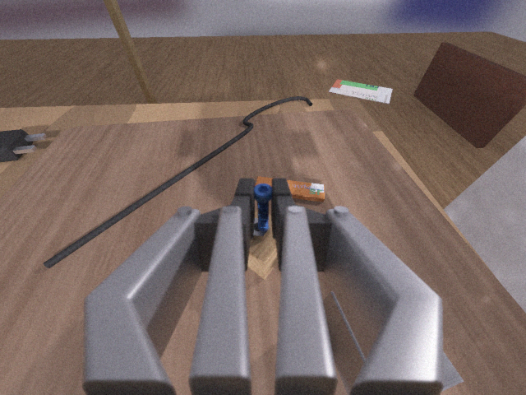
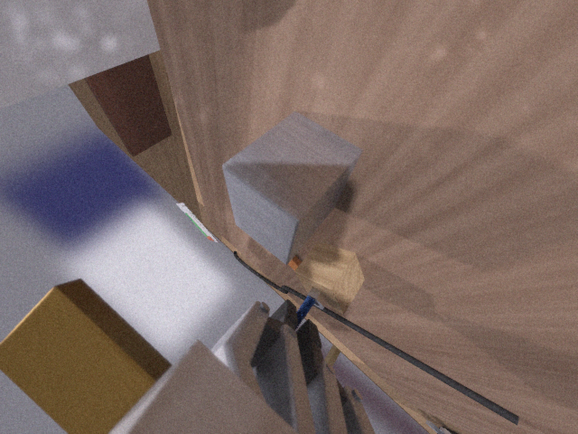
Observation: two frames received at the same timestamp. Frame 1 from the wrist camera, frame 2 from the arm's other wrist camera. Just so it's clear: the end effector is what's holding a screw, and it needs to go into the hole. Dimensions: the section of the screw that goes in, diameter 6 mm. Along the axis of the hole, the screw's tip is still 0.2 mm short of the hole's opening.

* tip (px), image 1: (263, 226)
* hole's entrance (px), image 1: (258, 226)
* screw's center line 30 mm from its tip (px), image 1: (263, 191)
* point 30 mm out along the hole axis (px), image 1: (257, 192)
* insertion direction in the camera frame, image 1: [0.00, 0.65, 0.76]
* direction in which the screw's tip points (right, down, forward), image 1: [0.01, 0.67, 0.74]
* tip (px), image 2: (311, 299)
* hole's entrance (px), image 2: (314, 302)
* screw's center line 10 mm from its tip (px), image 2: (301, 313)
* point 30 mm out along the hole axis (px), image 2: (283, 348)
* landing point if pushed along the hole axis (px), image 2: (311, 299)
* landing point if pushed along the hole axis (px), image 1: (263, 227)
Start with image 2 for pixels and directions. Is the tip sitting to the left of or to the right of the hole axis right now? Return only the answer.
left
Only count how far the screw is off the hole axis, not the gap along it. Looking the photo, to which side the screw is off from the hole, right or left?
Left
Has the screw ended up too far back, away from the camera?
No
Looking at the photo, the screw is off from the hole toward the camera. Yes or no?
Yes
